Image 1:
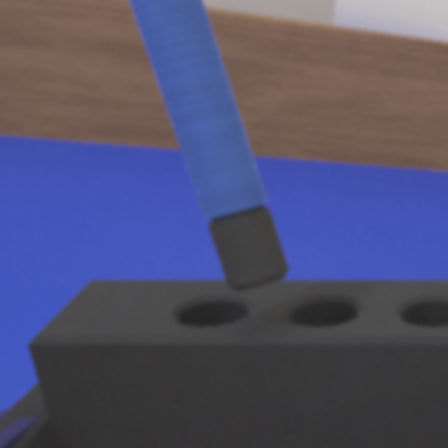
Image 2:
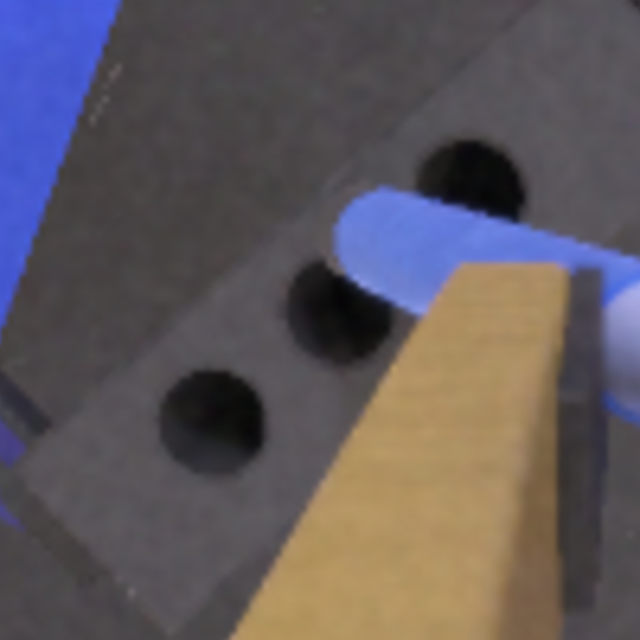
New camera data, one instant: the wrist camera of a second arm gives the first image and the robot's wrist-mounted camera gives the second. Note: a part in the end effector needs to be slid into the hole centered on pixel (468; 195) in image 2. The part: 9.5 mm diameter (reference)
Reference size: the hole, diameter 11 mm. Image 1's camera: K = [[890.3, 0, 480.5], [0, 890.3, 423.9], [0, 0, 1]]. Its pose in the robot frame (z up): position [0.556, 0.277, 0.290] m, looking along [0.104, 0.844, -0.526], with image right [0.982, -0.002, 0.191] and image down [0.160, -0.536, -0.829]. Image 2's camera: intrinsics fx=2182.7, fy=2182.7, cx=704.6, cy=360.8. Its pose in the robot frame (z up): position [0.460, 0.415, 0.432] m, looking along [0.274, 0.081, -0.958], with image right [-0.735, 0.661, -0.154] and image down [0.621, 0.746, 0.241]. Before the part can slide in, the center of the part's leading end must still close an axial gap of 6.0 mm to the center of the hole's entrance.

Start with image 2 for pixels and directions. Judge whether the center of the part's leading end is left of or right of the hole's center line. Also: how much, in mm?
9.7 mm left
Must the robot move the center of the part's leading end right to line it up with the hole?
yes
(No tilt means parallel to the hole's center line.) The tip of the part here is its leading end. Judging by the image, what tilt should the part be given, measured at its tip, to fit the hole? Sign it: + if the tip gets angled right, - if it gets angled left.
20°
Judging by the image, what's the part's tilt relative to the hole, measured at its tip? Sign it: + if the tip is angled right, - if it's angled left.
-20°
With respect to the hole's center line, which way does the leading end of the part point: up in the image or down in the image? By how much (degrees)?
0°
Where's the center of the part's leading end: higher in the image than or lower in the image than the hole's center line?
lower
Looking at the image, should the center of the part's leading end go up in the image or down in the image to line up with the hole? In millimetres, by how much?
3.1 mm up
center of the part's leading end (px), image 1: (261, 284)
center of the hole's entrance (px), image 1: (212, 310)
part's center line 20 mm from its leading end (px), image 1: (216, 149)
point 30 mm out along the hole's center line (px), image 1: (178, 113)
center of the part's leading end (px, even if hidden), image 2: (362, 231)
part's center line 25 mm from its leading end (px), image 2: (419, 253)
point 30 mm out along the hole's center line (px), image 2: (431, 215)
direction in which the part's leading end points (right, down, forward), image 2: [-0.34, -0.13, 0.93]
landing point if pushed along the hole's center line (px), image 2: (371, 226)
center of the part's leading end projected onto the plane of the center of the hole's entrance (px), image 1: (266, 320)
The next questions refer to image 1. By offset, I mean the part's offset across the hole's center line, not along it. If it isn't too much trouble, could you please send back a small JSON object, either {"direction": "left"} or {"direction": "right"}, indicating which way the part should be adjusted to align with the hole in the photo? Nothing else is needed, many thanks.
{"direction": "left"}
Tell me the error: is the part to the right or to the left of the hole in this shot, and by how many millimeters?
To the right, 7.8 millimeters
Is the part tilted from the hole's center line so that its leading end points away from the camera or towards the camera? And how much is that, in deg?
17° towards
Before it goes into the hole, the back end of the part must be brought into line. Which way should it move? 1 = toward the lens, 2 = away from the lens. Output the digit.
1
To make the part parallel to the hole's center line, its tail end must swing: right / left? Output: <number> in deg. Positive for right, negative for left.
10
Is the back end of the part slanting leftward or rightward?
It slants leftward.
